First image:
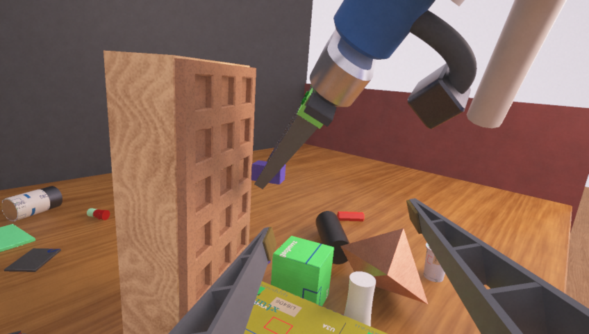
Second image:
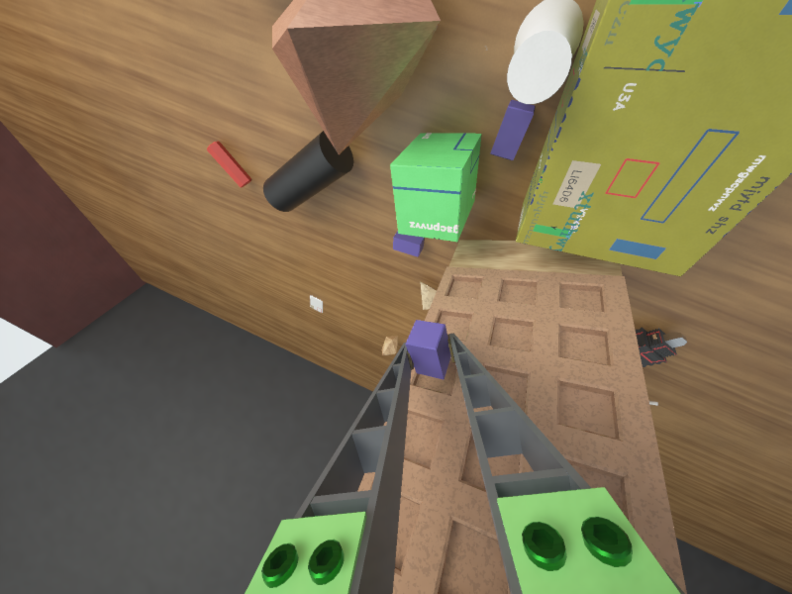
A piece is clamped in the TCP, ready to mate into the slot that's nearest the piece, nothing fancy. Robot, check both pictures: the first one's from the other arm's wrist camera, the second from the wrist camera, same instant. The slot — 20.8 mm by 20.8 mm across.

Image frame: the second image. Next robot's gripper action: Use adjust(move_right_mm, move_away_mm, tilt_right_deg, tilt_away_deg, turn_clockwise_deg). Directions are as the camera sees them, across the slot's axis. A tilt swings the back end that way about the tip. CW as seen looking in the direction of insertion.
adjust(0.0, 1.9, 0, 0, 0)
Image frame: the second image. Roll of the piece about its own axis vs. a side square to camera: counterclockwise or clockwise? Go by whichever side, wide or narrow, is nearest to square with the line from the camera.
Clockwise
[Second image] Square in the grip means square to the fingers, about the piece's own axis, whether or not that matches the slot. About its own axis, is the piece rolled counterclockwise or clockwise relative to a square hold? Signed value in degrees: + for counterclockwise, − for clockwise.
-25
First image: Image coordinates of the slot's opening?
(244, 170)
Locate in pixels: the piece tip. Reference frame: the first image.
(254, 170)
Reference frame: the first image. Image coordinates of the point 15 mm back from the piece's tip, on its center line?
(270, 172)
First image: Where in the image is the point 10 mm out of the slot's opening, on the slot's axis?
(254, 171)
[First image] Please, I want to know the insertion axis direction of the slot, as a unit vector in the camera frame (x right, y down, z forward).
[-0.97, -0.13, 0.22]
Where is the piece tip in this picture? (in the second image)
(434, 364)
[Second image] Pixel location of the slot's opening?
(436, 371)
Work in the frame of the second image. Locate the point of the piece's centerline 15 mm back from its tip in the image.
(429, 347)
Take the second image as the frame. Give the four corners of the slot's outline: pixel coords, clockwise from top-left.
(424, 352), (459, 359), (449, 393), (412, 383)
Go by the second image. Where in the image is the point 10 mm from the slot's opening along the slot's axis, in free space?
(433, 361)
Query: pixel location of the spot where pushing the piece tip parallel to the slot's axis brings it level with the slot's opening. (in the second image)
(437, 374)
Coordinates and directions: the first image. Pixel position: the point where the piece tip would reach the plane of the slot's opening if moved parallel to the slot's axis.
(244, 168)
